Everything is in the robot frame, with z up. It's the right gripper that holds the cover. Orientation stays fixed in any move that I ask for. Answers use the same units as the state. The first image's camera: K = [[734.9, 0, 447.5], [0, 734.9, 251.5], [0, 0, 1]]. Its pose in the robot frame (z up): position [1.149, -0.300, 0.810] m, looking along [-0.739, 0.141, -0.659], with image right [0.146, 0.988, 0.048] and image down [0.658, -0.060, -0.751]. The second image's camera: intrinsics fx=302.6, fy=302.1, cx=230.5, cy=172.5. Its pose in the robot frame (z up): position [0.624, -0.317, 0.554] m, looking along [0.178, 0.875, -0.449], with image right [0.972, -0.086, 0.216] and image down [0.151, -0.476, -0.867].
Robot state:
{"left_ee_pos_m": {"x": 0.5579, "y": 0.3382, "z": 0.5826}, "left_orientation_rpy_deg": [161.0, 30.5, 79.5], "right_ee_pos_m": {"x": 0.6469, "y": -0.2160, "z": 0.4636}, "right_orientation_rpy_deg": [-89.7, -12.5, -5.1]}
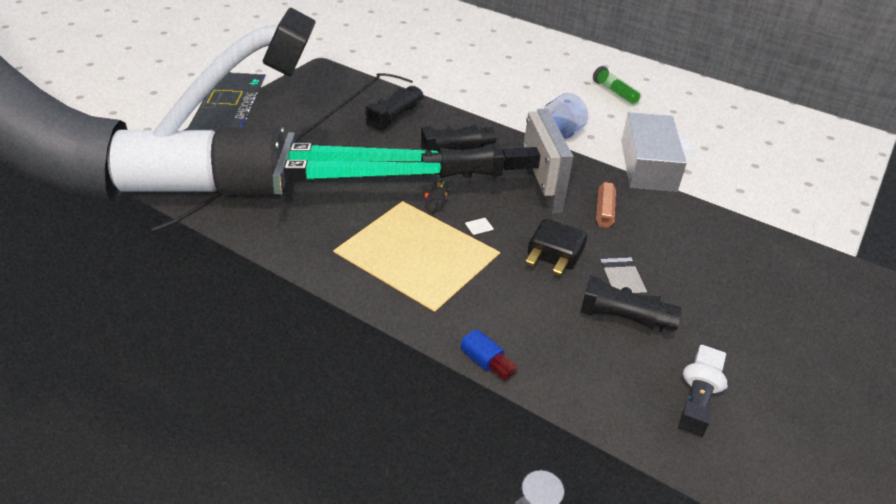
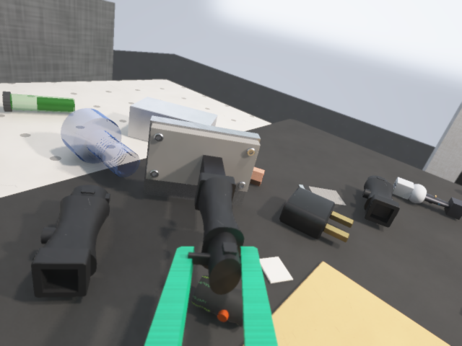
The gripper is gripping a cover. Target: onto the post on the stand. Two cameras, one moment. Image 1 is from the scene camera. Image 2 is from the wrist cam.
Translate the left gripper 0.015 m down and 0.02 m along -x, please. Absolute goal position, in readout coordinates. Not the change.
{"x": 0.5379, "y": 0.3382, "z": 0.5676}
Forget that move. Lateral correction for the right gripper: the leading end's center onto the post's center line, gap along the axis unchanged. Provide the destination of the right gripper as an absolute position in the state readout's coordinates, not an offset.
{"x": 0.6468, "y": -0.2160, "z": 0.4634}
